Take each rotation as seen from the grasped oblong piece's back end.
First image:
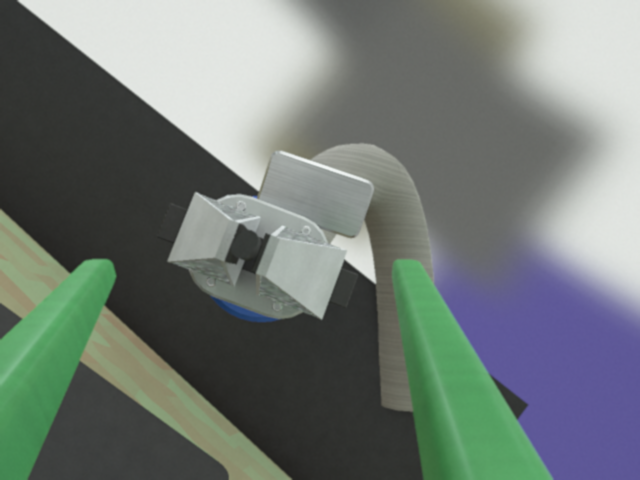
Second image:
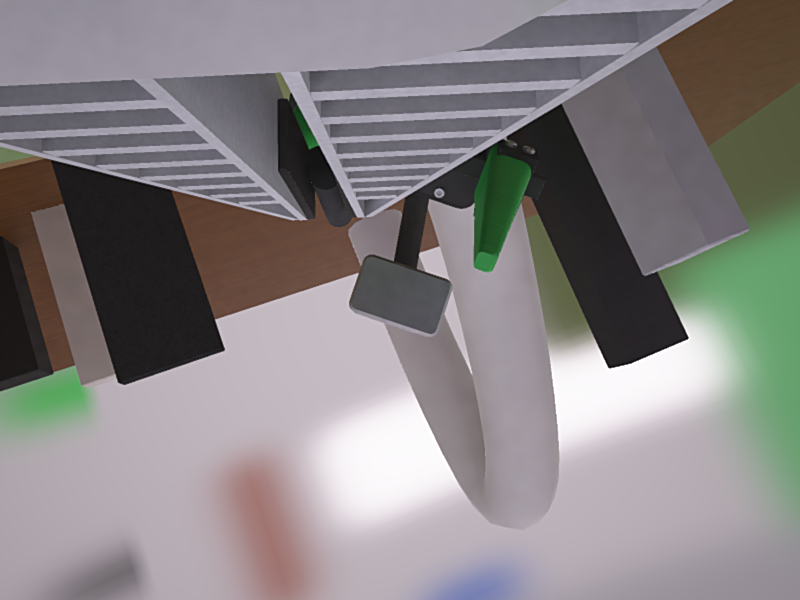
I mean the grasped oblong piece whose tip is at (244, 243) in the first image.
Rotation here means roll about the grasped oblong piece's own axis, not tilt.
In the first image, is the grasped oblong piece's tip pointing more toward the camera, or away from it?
toward
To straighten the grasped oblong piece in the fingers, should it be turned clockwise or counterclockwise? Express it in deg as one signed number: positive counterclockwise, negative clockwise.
-19
